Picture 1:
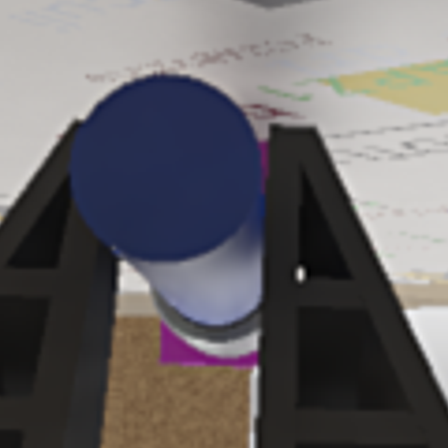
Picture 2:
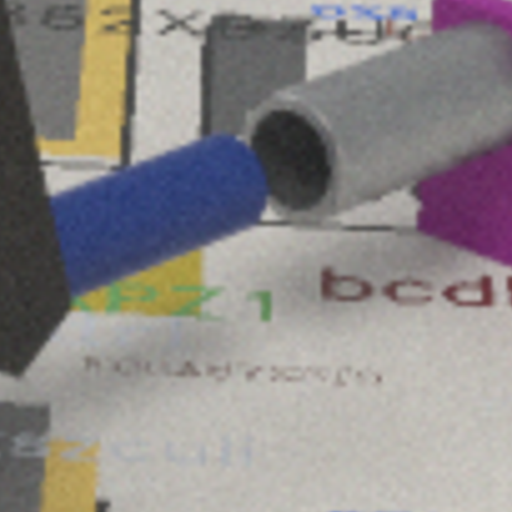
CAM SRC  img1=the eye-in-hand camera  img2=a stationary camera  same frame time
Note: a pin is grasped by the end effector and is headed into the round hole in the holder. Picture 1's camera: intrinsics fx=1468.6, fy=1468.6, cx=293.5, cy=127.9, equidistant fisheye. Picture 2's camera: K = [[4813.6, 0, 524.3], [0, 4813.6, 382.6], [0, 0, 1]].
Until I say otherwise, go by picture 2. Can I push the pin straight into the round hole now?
Yes. It's lined up and straight, so slide it straight in.
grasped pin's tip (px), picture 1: x=215, y=270
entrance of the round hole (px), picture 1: x=217, y=277
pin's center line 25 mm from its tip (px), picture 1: x=203, y=245
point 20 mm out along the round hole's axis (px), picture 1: x=208, y=260
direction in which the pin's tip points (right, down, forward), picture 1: [-0.01, 0.18, 0.98]
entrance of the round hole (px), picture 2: x=290, y=160
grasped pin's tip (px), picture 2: x=229, y=182
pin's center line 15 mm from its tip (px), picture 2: x=140, y=216
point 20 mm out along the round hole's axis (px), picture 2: x=174, y=205
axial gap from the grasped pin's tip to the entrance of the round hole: 10 mm
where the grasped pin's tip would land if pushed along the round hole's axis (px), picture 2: x=289, y=158
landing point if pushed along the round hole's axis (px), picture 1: x=219, y=278
